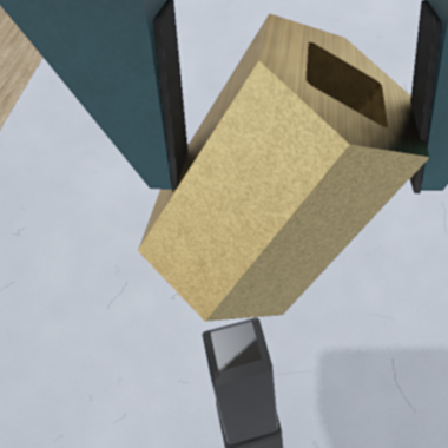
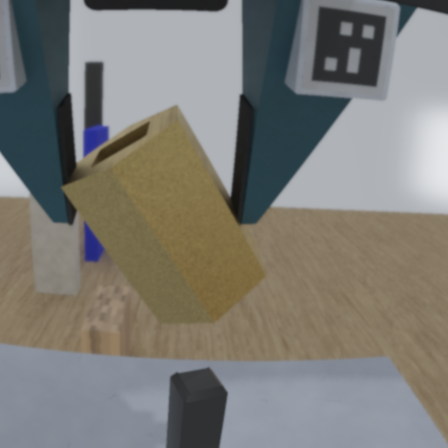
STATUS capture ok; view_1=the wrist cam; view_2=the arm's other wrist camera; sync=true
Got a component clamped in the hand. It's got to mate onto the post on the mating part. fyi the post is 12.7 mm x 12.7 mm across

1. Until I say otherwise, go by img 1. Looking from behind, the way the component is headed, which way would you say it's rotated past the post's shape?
Clockwise.
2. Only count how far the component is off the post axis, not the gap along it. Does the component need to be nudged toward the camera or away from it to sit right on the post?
Toward it
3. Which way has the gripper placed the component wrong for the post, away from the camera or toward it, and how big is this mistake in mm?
Away from the camera, 2 mm.
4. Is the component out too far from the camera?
Yes
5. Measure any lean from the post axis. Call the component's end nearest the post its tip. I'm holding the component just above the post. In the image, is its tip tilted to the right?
No
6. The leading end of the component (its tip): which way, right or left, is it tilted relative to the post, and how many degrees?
Left, 33°
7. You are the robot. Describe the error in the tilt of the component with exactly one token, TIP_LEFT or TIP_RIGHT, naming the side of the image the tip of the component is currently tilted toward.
TIP_LEFT
